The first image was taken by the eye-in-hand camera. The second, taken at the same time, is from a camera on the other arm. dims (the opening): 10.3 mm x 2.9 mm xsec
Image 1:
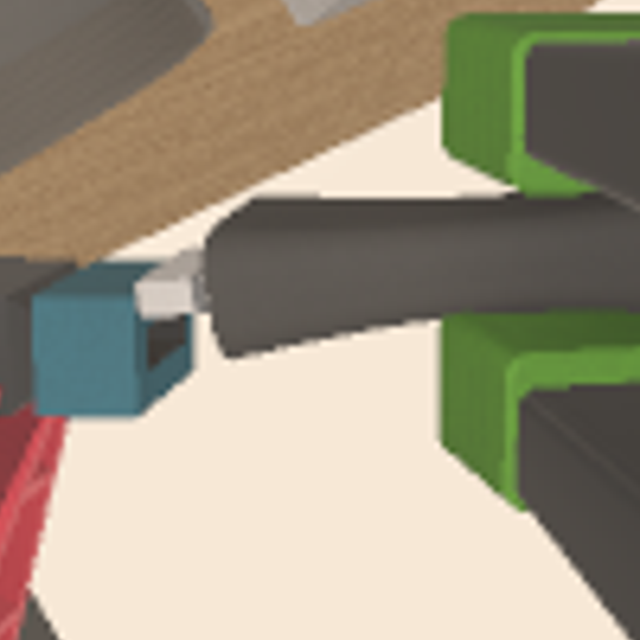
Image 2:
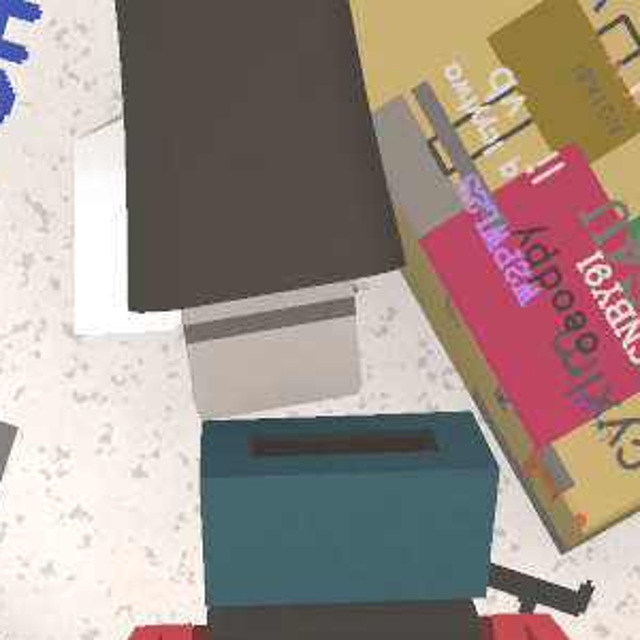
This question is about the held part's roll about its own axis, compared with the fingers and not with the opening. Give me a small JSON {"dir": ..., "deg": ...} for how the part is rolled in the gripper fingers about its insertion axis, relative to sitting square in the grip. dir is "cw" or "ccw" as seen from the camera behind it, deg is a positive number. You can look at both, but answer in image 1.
{"dir": "ccw", "deg": 6}

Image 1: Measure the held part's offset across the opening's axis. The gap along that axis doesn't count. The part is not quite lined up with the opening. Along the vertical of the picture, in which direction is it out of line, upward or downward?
Upward

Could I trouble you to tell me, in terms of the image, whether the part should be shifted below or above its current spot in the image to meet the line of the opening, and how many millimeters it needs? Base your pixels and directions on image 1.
Below, 4.1 mm

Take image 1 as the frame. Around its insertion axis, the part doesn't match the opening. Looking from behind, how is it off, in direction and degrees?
Counter-clockwise by 5°

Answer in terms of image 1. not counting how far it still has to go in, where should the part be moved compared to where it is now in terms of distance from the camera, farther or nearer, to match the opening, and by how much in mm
farther, 4.5 mm

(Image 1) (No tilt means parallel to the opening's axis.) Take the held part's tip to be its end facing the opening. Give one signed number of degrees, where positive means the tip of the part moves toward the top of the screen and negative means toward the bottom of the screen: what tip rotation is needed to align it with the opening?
5

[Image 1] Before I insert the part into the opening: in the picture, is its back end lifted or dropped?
Lifted

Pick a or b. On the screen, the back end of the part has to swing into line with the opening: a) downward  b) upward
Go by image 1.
a

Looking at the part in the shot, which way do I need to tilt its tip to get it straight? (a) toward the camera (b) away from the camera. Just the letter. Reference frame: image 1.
a

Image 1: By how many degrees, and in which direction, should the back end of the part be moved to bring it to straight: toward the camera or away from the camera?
8°, away from the camera

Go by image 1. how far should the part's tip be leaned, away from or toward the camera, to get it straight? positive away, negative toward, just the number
-8°
